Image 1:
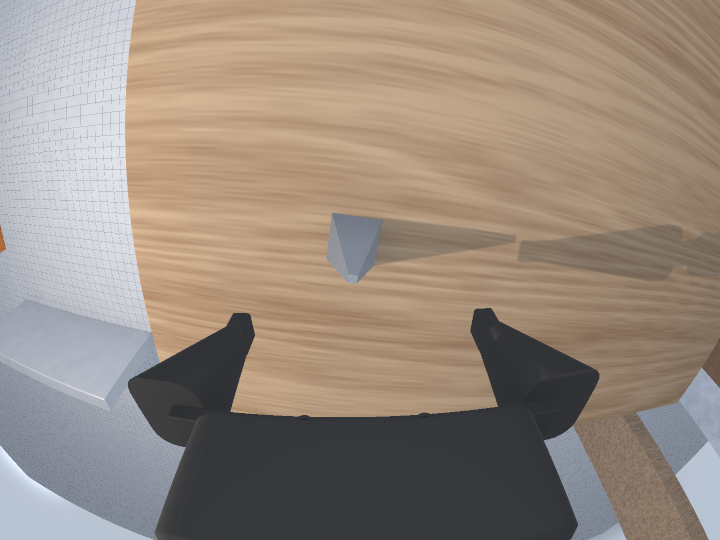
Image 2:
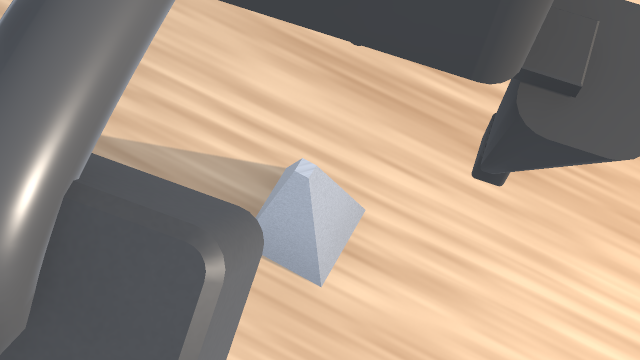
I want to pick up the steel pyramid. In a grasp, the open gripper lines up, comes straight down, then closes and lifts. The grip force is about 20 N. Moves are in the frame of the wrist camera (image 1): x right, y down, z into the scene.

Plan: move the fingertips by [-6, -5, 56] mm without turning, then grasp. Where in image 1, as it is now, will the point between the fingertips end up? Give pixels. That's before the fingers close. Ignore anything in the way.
[351, 302]

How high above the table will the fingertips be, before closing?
34 mm

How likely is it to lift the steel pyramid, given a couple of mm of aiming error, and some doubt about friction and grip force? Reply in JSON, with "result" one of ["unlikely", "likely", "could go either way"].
{"result": "unlikely"}
